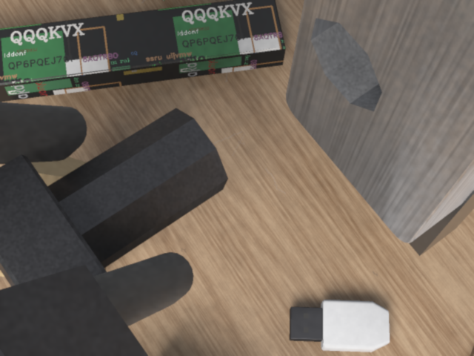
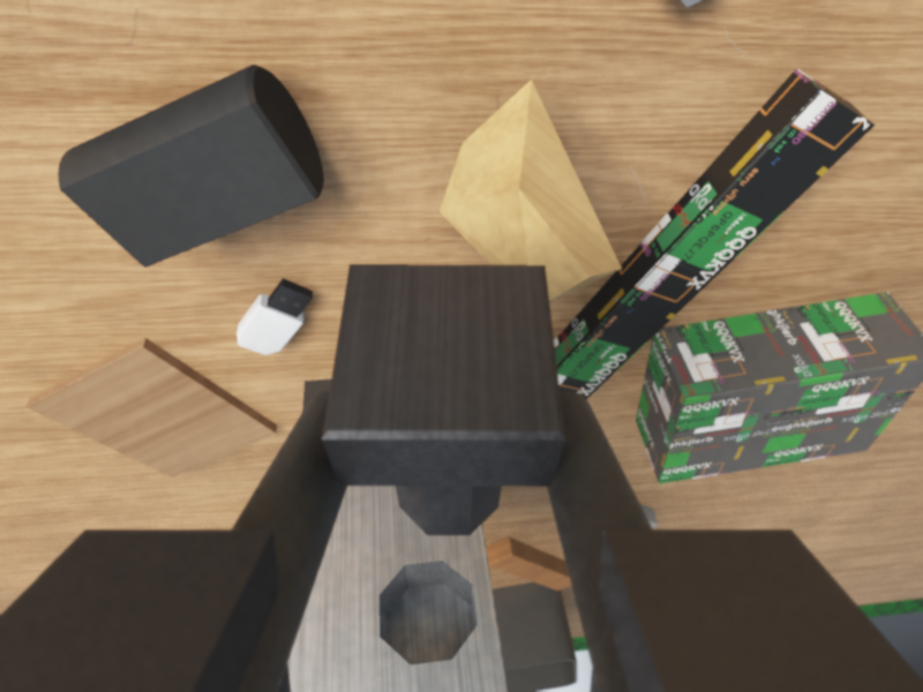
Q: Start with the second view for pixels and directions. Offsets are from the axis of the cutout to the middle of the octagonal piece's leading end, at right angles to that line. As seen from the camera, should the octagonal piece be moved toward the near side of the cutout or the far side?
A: near
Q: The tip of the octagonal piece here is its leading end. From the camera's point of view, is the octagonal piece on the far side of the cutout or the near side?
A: The far side
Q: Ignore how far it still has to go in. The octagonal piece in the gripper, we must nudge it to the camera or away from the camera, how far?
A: To the camera, 16 mm.
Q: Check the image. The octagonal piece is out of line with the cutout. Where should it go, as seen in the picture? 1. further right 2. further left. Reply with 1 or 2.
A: 2
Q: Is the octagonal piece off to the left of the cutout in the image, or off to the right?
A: It's off to the right.
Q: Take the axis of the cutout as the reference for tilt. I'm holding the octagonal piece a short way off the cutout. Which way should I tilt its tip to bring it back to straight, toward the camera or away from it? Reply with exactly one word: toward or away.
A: toward
